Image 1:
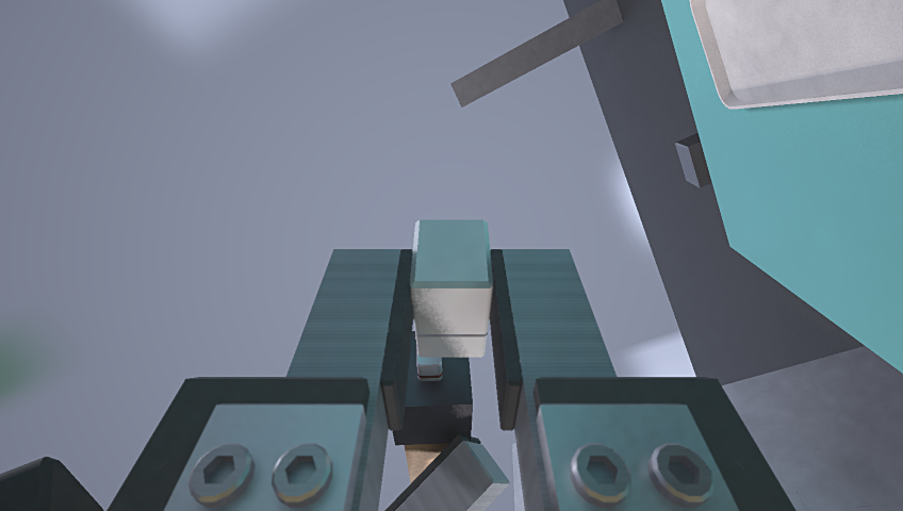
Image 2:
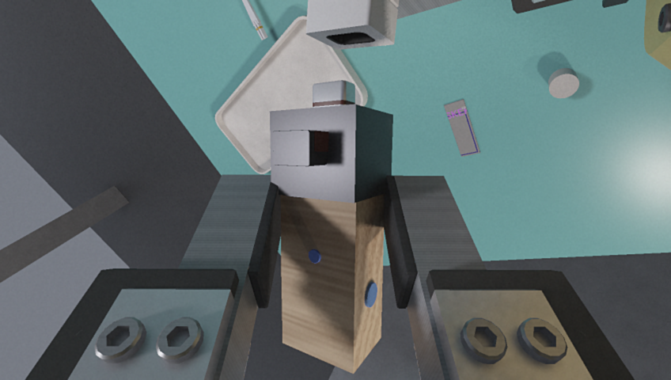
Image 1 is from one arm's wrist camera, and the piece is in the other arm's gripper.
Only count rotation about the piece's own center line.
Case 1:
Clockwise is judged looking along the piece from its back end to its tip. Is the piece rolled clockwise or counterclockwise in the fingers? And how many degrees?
32° counterclockwise
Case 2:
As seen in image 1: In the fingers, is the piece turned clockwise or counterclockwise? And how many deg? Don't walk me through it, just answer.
32° clockwise
